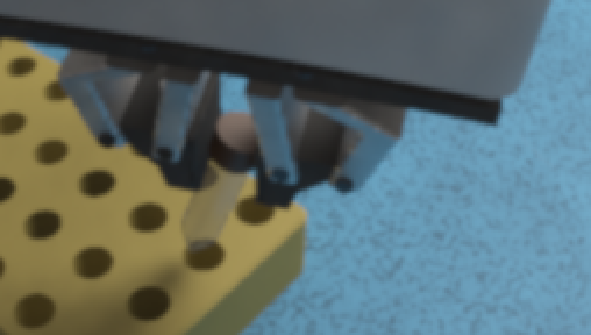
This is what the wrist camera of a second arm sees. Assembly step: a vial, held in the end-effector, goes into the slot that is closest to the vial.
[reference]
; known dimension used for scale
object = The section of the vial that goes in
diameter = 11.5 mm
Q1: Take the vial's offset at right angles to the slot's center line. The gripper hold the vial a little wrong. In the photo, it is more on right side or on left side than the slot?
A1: Left side
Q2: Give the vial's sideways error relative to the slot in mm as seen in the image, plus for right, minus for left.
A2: -3.4 mm
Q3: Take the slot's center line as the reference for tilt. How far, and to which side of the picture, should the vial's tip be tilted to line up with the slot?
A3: 17° to the right
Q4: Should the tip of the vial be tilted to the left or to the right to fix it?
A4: The tip should be tilted to the right.
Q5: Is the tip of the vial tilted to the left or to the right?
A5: The tip is tilted to the left.
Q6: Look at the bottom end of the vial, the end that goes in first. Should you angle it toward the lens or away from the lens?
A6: toward
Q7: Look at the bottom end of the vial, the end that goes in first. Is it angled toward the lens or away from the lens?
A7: away
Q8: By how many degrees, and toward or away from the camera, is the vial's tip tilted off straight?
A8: 7 degrees, away from the camera.
